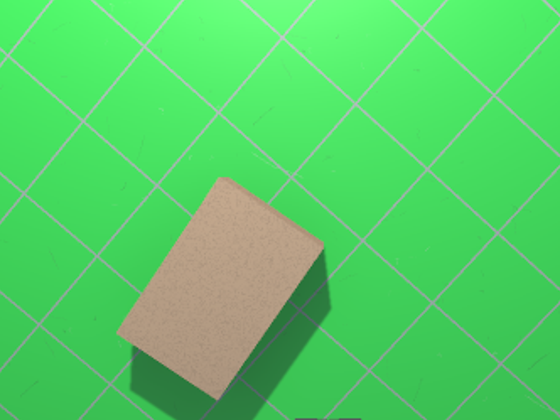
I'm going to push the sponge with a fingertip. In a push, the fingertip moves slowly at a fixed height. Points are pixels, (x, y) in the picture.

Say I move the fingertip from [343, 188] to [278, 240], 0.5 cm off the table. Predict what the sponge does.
It slides along with almost no turn.
